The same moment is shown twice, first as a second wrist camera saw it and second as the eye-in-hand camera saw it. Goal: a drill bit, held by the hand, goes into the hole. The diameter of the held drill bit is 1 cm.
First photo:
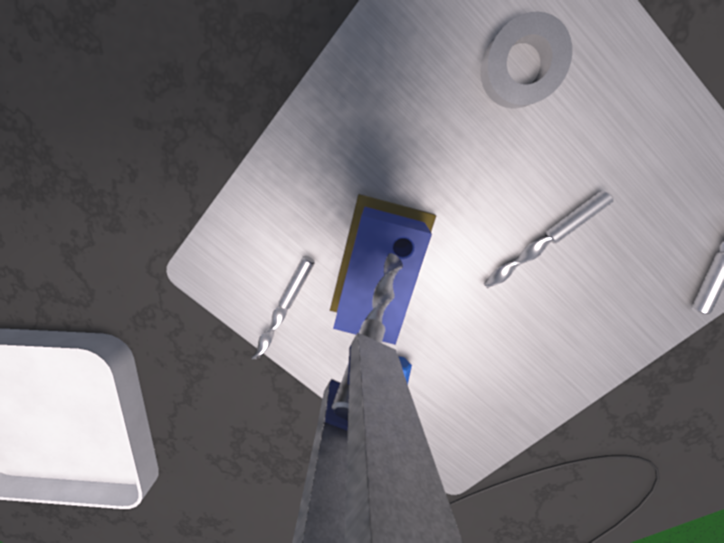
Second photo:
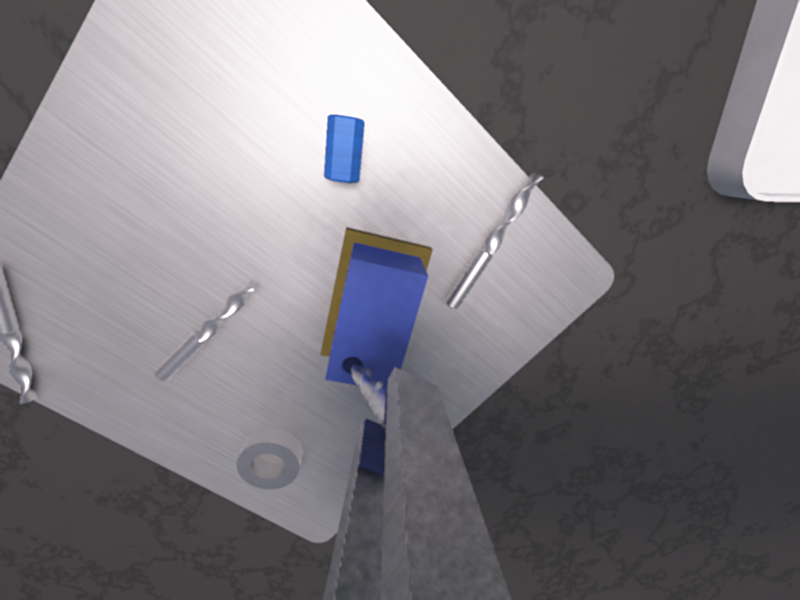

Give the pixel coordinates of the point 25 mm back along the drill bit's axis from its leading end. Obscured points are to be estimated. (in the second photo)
[368, 383]
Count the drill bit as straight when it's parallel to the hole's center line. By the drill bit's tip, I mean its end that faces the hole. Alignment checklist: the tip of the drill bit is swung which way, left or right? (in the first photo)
right
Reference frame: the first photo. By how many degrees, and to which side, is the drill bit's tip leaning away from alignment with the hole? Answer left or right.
15 degrees, right
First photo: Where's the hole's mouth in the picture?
[403, 248]
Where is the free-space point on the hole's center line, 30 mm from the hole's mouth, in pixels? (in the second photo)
[349, 399]
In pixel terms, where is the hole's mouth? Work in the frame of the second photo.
[352, 366]
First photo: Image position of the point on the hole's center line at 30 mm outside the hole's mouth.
[406, 263]
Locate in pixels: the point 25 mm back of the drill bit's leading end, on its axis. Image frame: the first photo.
[386, 288]
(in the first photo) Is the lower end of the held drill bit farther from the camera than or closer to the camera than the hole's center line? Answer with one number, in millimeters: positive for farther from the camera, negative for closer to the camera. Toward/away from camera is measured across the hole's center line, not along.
+2.6
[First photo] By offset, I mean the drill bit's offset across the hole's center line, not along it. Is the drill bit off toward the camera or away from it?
away
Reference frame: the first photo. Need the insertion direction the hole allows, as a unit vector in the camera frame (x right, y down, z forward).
[0.06, -0.32, 0.95]
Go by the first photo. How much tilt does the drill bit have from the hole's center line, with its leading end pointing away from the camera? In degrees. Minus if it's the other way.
-16
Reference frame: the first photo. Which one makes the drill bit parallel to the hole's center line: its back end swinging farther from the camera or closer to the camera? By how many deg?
16° closer
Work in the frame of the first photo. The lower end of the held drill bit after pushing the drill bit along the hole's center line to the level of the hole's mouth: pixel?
[394, 254]
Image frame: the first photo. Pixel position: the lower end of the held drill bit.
[395, 259]
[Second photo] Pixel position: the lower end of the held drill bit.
[359, 371]
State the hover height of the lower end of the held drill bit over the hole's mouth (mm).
10.8
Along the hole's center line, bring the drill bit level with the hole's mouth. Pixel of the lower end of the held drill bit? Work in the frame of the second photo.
[360, 360]
